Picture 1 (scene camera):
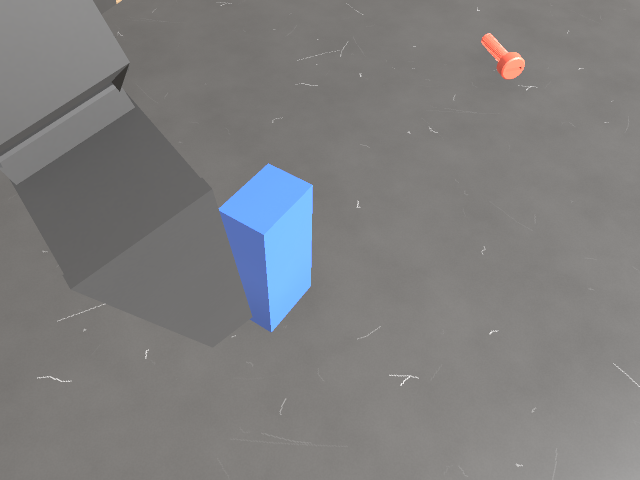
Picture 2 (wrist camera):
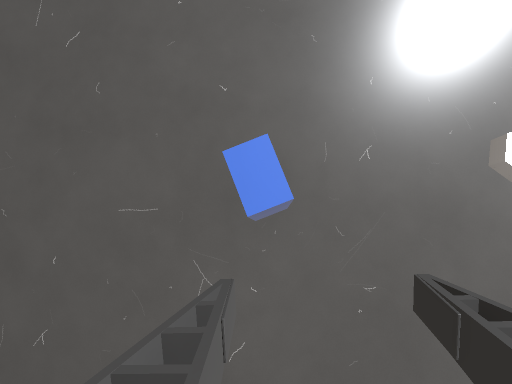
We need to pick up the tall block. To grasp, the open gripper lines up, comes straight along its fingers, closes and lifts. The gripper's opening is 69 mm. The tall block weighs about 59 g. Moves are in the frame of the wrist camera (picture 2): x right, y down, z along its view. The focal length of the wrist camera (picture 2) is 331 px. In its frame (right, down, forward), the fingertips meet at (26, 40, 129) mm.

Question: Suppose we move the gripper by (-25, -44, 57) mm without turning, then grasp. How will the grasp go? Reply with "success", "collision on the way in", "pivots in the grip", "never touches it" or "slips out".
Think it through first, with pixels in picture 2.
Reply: Open fingertips: (196, 187) and (319, 182)
Their height above the table: 53 mm
Way in: clear.
The fingers overlap it by 25 mm from their tips.
Width at the pads: 30 mm
Once gripped, the pads press on it head-on.
Weight: about 59 g
Center of mass: (260, 184)
The pads can hold that.
Answer: success

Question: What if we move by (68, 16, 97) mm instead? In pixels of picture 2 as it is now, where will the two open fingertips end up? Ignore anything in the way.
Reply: (343, 276) and (446, 273)

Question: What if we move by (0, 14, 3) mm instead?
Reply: (235, 328) and (410, 325)

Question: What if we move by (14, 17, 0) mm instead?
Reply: (271, 339) and (450, 336)
